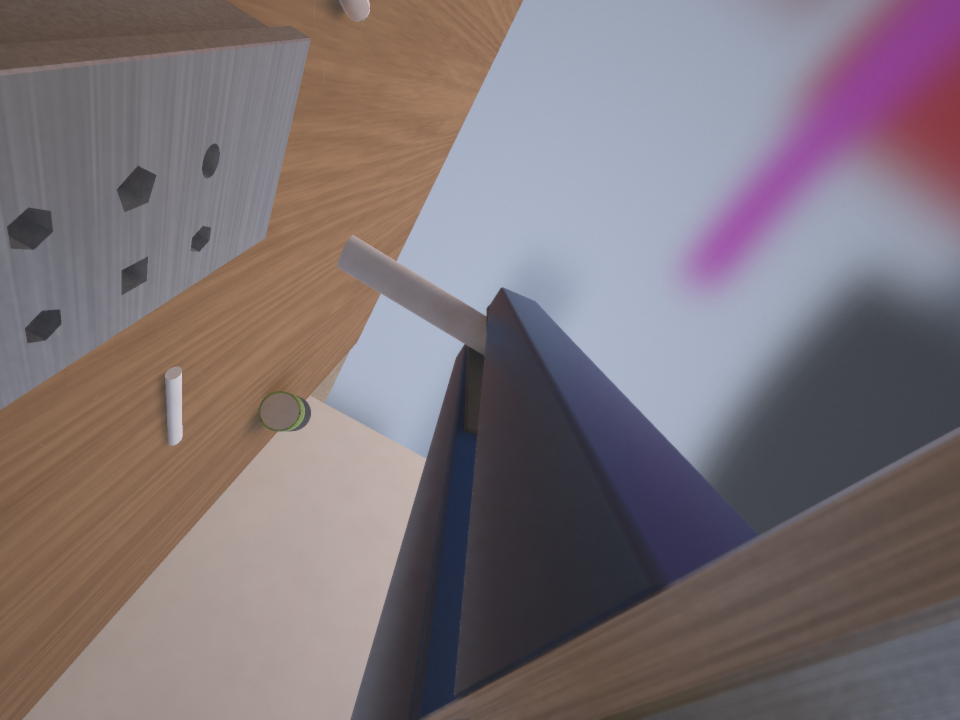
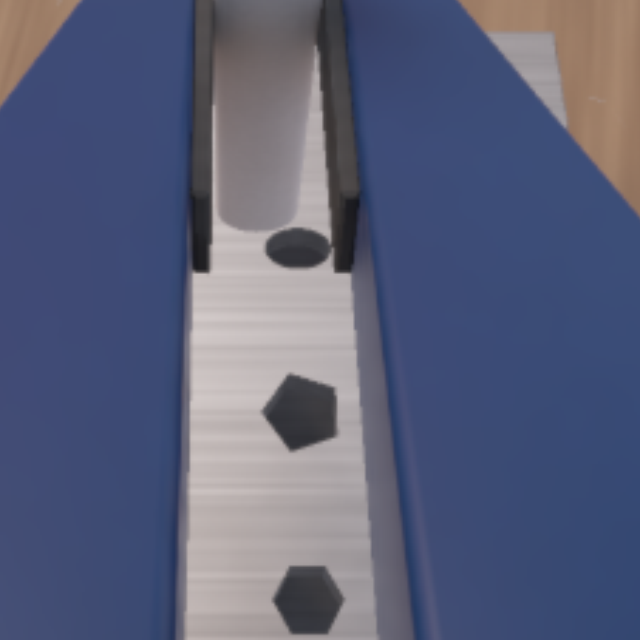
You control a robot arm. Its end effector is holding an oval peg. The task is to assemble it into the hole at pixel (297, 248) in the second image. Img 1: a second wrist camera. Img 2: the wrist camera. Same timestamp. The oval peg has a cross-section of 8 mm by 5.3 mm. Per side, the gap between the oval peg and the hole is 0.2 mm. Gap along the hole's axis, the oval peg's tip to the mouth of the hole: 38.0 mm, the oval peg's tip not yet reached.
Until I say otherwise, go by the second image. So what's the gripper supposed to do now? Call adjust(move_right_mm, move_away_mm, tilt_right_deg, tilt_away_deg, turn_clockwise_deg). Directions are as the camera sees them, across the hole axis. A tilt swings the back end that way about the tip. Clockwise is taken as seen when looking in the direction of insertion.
adjust(4.8, 13.2, 0, 1, 0)
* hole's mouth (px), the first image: (211, 161)
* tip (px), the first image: (345, 251)
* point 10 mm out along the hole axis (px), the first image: (252, 185)
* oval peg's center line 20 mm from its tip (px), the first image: (431, 303)
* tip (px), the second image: (256, 207)
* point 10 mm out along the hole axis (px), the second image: (301, 213)
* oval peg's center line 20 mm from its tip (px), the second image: (261, 109)
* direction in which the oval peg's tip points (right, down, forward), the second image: [0.00, 0.51, 0.86]
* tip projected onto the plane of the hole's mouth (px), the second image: (250, 345)
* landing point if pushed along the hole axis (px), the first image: (171, 149)
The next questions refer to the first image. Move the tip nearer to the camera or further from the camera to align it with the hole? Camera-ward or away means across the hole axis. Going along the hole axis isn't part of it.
further
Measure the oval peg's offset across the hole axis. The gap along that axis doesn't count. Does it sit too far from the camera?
No.
